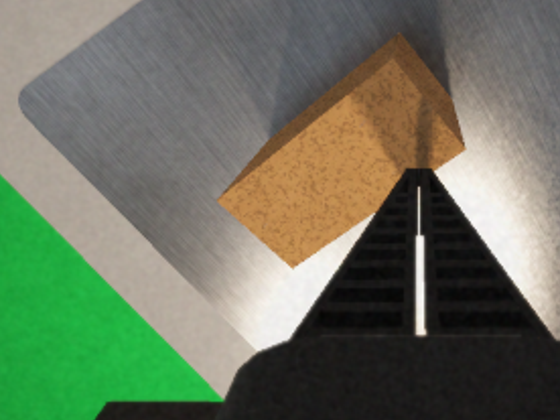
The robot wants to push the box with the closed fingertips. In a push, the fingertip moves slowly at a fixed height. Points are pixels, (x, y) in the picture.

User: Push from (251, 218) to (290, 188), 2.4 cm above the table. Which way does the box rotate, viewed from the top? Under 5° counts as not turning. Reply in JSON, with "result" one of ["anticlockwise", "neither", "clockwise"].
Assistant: {"result": "neither"}
